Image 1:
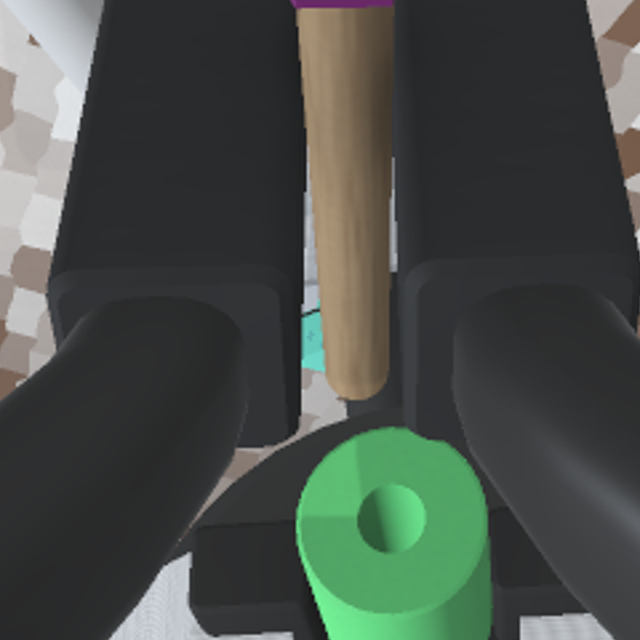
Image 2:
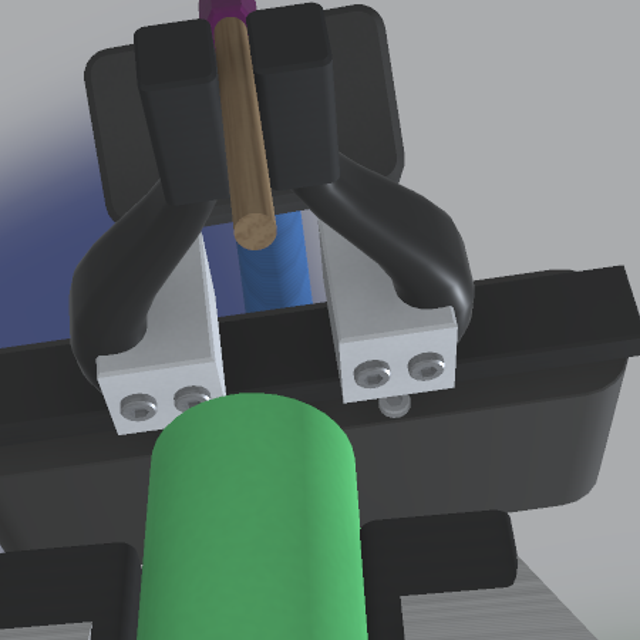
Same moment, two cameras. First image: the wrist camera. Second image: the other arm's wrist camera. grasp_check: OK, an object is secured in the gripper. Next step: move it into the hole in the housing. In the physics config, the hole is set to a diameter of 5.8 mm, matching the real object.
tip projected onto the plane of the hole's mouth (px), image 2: x=255, y=478
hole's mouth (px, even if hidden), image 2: x=253, y=464
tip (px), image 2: x=255, y=231
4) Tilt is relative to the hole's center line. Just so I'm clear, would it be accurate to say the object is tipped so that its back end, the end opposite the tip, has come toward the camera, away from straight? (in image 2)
No
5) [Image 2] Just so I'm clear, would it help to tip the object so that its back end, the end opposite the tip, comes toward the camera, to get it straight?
Yes
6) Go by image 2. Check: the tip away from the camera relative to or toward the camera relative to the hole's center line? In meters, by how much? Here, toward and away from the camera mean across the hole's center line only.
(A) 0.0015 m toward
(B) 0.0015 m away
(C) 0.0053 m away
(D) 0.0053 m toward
B
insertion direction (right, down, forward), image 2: [0.02, 0.69, -0.72]
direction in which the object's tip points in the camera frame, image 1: [-0.04, 0.58, 0.81]
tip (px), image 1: x=356, y=368
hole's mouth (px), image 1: x=391, y=518
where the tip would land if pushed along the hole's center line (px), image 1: x=391, y=537
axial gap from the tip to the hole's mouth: 0.0336 m
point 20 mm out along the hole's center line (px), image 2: x=253, y=306
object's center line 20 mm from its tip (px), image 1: x=352, y=239
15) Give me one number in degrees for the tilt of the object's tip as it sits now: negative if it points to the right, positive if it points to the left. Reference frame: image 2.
-4°
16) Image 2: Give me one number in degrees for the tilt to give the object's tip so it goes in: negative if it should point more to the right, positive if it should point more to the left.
+4°
